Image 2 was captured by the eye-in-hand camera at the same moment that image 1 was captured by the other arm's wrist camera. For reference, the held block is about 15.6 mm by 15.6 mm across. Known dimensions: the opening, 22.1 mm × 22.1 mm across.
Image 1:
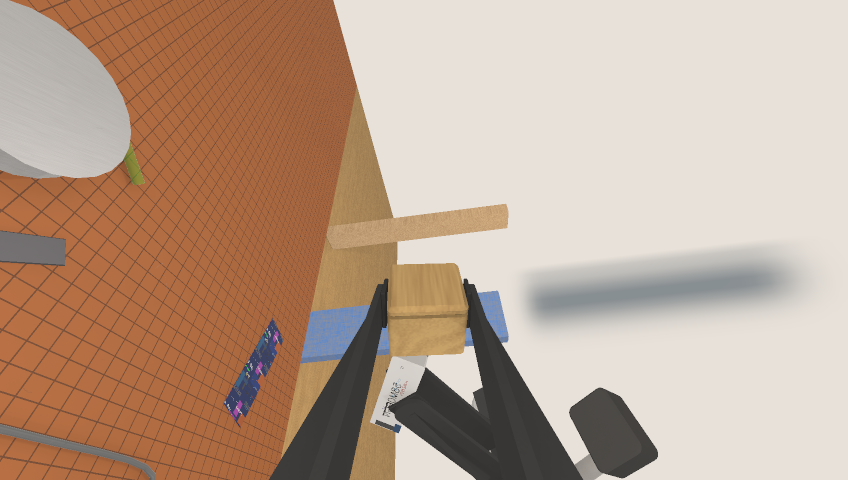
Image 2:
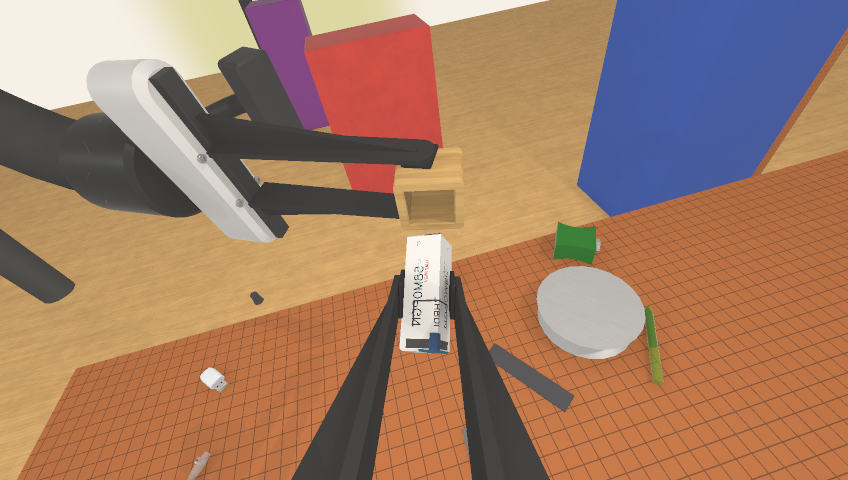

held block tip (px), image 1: [412, 350]
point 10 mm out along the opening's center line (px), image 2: [430, 225]
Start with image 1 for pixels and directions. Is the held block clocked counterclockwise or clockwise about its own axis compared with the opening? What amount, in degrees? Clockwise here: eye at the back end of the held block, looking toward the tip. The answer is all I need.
counterclockwise, 15.5°
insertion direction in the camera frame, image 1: [0.01, -0.86, -0.52]
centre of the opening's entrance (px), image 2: [430, 208]
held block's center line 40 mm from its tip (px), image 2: [426, 331]
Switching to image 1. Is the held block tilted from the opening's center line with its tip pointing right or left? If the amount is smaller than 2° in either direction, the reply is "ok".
right
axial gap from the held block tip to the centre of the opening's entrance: 14.0 mm
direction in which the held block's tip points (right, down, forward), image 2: [0.05, -0.94, 0.34]
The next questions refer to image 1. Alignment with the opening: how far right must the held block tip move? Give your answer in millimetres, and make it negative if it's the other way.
+5.6
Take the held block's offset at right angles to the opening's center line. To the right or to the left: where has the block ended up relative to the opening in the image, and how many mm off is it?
To the left, 5.6 mm
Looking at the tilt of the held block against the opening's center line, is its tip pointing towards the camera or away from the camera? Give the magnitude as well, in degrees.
away, 3.3°
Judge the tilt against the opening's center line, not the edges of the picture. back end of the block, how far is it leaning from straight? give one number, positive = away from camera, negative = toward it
-3.3°
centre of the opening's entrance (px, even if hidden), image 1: [425, 327]
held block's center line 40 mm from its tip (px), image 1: [392, 405]
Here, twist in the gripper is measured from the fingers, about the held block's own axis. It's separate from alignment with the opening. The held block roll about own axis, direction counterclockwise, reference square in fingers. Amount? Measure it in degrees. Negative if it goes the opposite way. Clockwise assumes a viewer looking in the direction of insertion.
+21.2
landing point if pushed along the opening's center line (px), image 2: [430, 216]
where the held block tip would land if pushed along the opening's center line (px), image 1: [412, 328]
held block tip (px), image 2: [430, 240]
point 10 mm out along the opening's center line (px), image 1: [424, 343]
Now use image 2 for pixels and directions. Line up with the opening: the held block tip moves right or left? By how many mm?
left, 0.2 mm
